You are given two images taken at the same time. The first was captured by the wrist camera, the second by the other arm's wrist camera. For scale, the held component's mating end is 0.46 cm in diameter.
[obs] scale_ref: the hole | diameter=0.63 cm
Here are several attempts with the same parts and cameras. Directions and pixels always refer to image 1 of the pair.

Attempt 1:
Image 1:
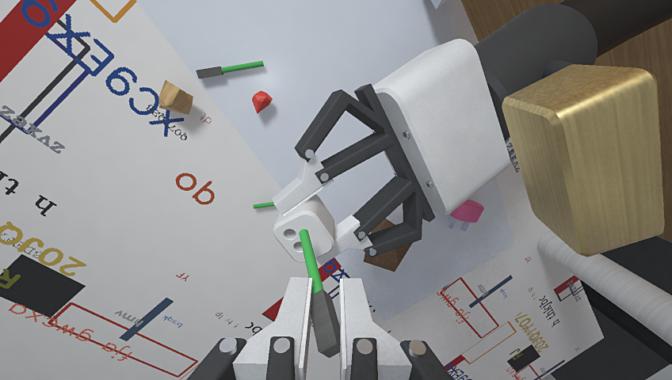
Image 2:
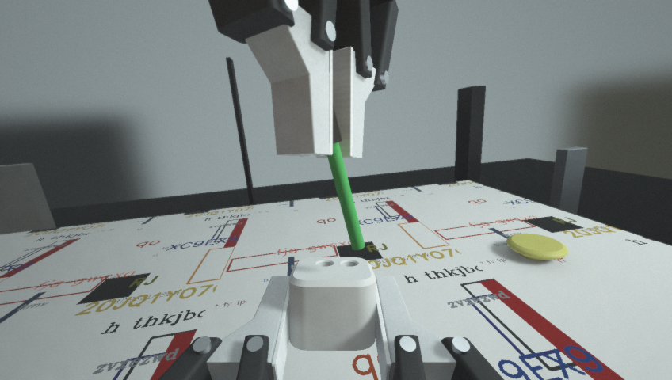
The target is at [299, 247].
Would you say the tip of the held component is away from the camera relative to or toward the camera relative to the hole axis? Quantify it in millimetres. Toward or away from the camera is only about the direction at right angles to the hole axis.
17 mm toward
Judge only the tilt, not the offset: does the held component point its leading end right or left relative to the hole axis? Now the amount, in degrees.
16° left
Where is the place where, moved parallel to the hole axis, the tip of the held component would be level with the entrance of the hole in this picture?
[305, 221]

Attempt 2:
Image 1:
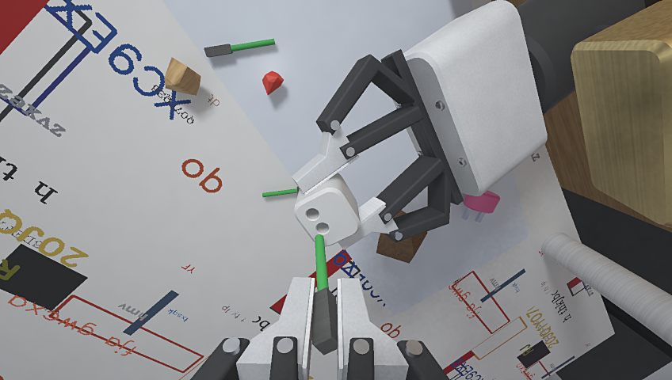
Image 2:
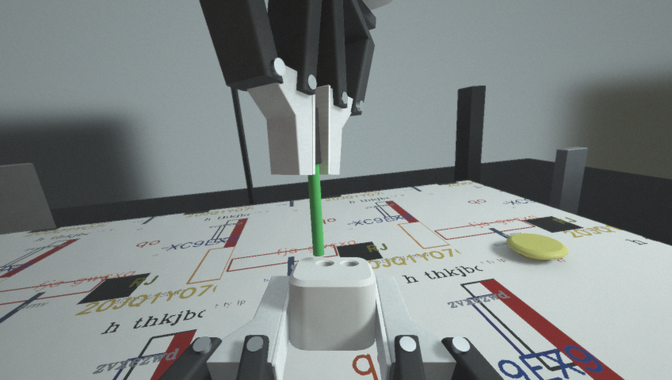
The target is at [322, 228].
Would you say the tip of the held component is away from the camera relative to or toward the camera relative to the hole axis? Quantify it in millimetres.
4 mm away
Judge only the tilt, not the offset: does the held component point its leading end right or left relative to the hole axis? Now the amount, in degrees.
5° left
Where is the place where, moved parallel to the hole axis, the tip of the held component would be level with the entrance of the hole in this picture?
[319, 235]

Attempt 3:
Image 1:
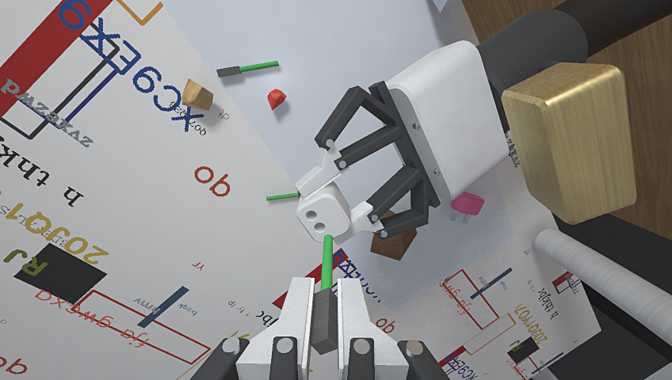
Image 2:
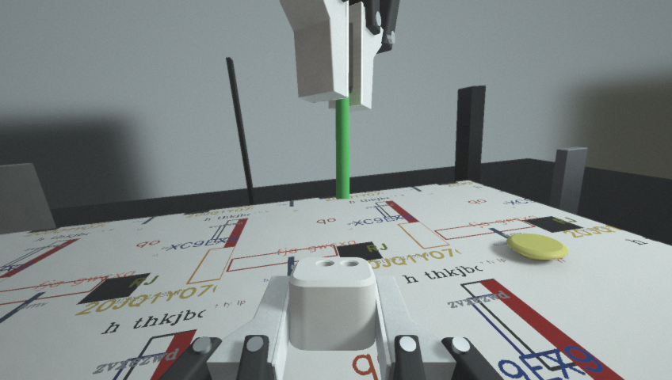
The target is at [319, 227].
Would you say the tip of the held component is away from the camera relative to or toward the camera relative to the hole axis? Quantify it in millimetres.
12 mm toward
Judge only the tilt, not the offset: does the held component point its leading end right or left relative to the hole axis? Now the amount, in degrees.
0°
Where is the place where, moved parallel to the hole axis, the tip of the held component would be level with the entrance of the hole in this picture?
[329, 211]

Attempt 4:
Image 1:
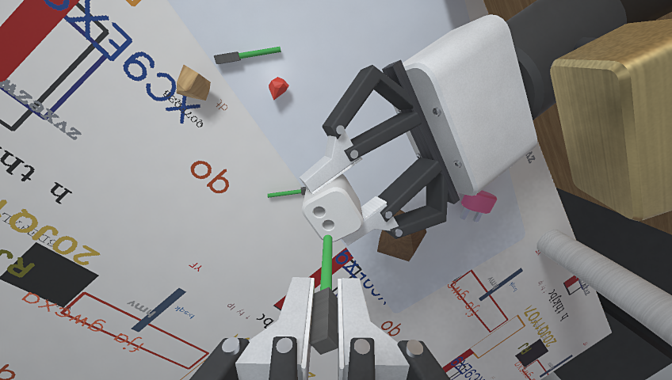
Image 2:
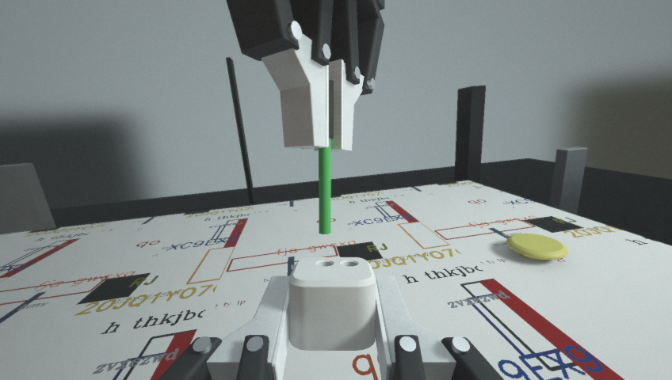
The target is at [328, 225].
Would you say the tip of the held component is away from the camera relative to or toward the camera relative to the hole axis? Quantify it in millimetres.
0 mm
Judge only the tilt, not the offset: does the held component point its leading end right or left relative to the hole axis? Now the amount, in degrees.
0°
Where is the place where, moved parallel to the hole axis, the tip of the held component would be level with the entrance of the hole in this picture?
[328, 225]

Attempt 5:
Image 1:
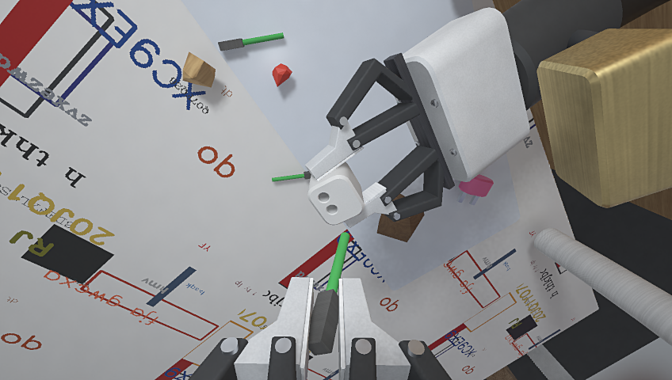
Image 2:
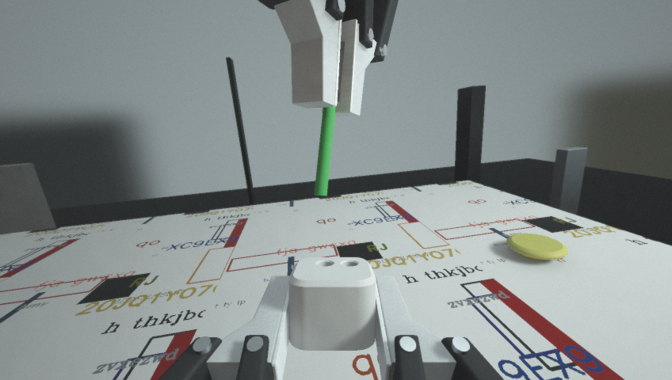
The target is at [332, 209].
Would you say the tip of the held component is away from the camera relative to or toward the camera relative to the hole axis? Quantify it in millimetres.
2 mm toward
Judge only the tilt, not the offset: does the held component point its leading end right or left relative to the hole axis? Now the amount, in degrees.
11° right
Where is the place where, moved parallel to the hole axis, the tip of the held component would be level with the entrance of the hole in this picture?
[343, 206]
